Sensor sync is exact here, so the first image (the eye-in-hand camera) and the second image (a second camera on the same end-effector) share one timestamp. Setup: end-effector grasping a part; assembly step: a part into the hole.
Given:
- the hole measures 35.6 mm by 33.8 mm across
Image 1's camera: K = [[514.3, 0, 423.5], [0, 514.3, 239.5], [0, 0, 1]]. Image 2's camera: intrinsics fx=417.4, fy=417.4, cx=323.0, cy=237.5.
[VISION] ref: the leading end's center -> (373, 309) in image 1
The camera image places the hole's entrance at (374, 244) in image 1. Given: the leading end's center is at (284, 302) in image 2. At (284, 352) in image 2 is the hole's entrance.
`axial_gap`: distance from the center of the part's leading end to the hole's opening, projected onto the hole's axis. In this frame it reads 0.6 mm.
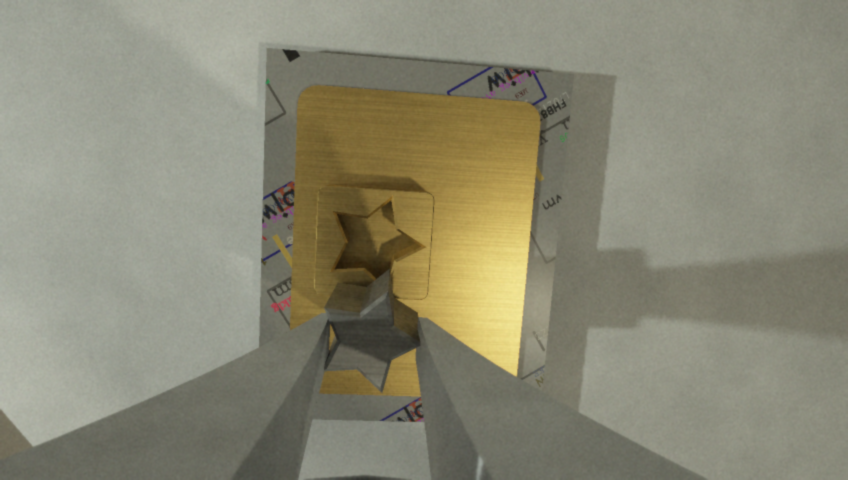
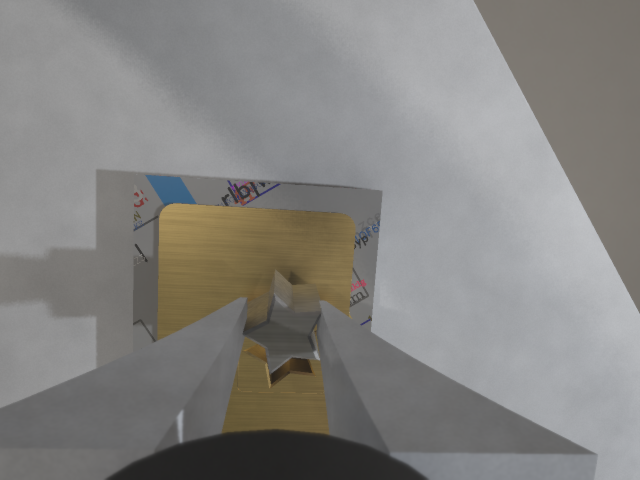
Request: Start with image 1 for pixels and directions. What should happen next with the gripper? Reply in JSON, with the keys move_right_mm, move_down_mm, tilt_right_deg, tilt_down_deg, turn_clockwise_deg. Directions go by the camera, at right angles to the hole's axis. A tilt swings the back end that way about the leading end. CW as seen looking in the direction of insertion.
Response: {"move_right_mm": 0.7, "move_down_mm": -26.2, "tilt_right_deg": 1, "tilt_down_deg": 1, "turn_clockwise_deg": 0}
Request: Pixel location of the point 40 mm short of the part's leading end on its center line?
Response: (368, 340)
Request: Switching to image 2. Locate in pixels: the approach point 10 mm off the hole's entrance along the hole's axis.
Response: (283, 361)
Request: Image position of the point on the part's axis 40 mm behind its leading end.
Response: (285, 333)
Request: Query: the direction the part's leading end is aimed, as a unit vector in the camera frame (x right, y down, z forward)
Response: [-0.10, -0.16, 0.98]
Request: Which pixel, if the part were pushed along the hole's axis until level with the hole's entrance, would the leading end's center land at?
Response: (284, 302)
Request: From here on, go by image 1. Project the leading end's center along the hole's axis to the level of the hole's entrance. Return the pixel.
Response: (373, 309)
